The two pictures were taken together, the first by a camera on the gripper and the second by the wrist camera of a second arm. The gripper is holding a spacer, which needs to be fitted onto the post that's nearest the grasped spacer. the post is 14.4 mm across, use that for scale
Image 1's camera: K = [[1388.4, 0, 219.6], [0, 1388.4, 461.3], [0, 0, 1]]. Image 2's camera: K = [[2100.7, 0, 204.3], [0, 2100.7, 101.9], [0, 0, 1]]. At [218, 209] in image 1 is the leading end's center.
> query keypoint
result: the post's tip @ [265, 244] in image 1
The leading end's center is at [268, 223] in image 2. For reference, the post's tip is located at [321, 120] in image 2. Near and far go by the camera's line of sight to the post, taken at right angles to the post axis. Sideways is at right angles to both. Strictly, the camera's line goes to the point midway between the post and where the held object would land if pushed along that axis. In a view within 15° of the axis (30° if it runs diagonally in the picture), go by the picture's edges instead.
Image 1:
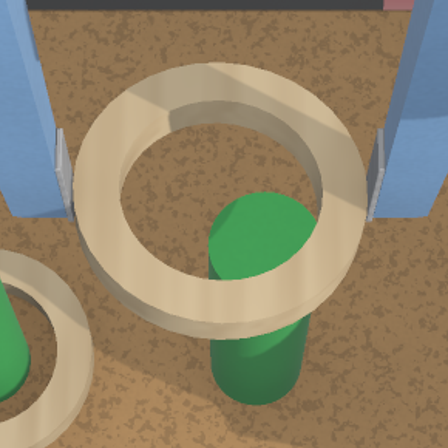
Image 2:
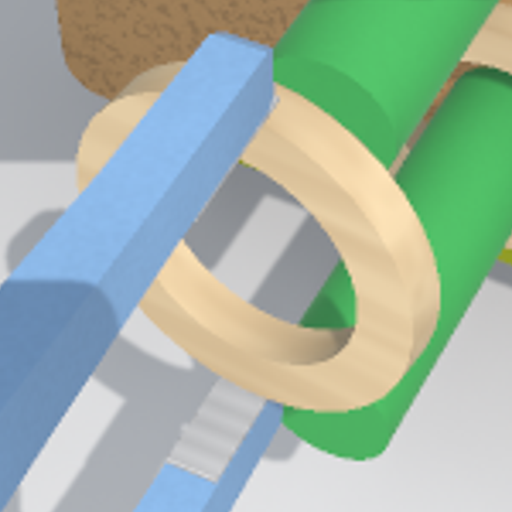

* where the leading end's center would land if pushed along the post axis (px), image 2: [311, 161]
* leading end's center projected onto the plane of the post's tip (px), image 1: [218, 236]
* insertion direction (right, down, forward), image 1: [0.00, 0.24, 0.97]
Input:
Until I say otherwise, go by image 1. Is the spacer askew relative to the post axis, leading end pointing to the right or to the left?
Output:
left
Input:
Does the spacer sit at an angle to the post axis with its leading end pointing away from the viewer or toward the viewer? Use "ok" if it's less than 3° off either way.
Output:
toward
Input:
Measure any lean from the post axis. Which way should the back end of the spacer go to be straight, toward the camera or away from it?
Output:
Toward the camera, by 5°.
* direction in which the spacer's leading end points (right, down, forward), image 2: [0.56, -0.57, 0.60]
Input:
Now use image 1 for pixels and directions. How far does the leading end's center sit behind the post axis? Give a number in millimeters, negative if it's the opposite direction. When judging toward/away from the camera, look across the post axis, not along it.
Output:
0.9
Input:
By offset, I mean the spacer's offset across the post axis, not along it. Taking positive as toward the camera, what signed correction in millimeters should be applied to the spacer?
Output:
+0.9 mm
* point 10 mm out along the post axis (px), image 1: [268, 211]
